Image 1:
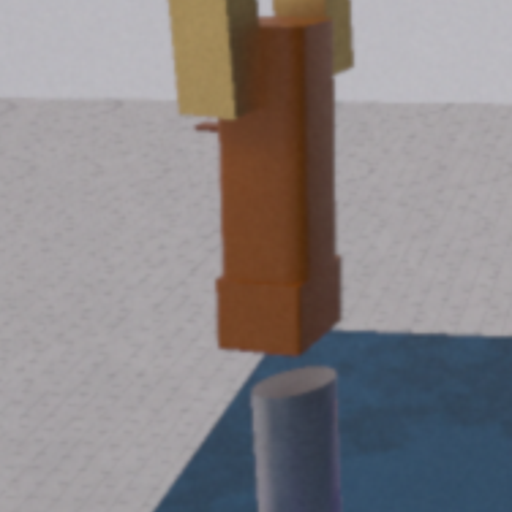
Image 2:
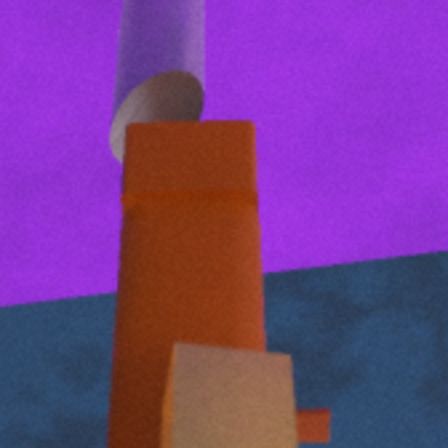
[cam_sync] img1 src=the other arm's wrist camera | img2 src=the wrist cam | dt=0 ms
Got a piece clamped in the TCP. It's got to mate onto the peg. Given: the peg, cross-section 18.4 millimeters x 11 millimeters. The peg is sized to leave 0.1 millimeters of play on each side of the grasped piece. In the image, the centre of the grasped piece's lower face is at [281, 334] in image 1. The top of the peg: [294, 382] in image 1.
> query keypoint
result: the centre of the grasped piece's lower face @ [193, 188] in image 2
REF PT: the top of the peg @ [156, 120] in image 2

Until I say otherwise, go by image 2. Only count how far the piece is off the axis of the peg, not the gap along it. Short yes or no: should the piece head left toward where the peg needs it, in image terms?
Yes

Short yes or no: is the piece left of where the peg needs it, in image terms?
No

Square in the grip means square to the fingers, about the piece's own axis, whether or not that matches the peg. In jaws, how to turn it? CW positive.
+10°

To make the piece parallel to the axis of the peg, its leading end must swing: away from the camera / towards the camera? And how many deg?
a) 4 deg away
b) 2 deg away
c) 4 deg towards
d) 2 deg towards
a

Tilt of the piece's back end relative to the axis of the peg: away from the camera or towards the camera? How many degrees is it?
away, 4 deg

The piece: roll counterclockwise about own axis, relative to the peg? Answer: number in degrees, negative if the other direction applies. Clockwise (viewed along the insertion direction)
34

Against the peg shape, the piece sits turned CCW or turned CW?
CCW

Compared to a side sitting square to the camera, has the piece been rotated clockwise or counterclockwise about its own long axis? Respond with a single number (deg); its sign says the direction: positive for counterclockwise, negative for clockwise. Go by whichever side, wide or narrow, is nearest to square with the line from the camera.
3

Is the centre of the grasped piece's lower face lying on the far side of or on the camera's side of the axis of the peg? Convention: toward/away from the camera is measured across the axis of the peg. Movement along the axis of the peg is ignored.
far side

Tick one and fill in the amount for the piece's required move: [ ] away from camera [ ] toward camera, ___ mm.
Toward camera, 6.5 mm
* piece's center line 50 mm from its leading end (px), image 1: [276, 85]
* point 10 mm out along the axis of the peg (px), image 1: [292, 334]
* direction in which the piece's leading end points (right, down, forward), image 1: [0.00, 0.98, 0.19]
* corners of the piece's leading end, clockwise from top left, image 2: [124, 121], [255, 117], [256, 249], [138, 252]
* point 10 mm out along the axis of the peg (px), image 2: [154, 164]
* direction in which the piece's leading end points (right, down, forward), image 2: [0.00, -0.74, 0.68]
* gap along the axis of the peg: 6.9 mm
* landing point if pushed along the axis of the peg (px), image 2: [194, 158]
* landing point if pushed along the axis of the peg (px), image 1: [283, 366]
